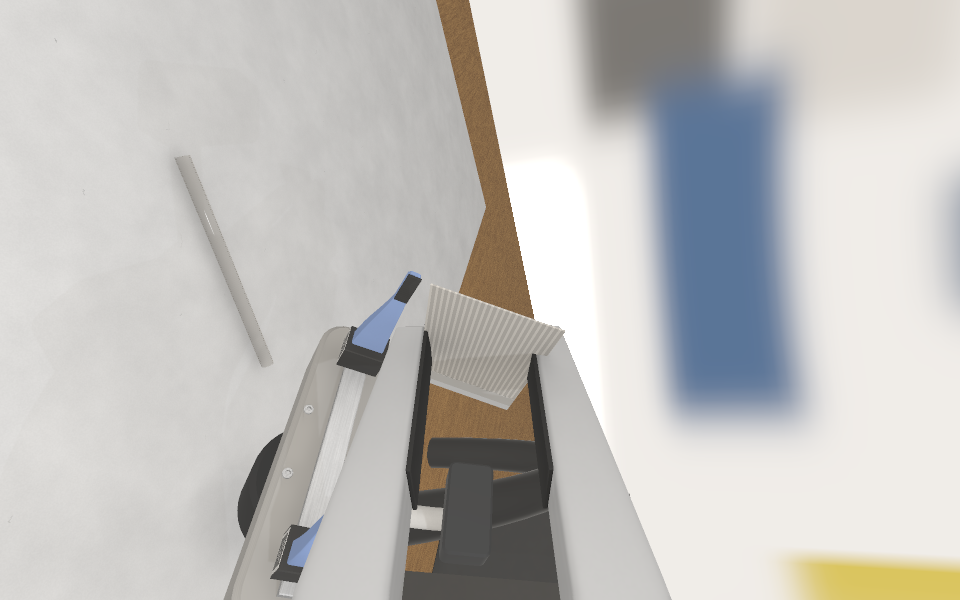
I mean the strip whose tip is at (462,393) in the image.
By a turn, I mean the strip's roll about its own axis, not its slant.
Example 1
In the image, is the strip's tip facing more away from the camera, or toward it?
Away
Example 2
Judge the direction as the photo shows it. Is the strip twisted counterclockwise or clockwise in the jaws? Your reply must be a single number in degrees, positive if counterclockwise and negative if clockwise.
-18
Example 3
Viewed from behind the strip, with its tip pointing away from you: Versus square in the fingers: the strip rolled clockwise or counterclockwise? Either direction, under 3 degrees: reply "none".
Clockwise
